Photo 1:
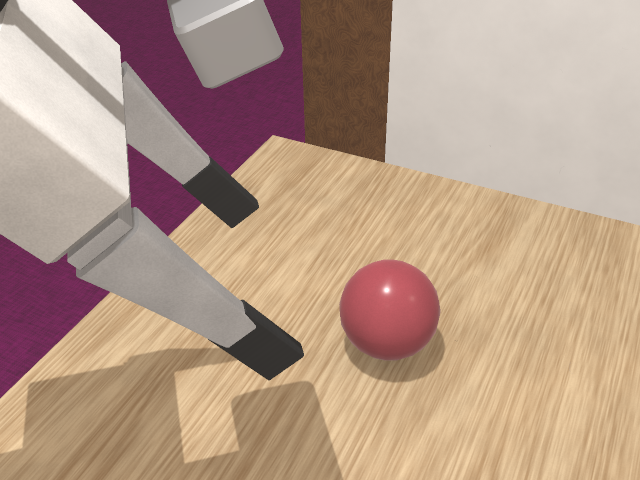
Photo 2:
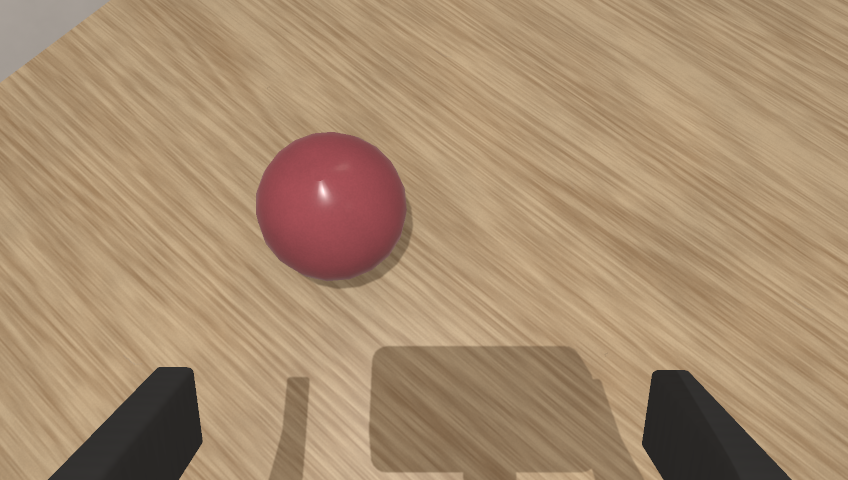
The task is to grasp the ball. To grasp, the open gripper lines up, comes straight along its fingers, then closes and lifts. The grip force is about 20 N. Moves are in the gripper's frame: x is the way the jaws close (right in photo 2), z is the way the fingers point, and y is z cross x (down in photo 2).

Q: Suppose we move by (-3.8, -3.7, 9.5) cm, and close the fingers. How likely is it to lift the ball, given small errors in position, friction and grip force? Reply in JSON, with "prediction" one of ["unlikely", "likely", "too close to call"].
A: {"prediction": "too close to call"}
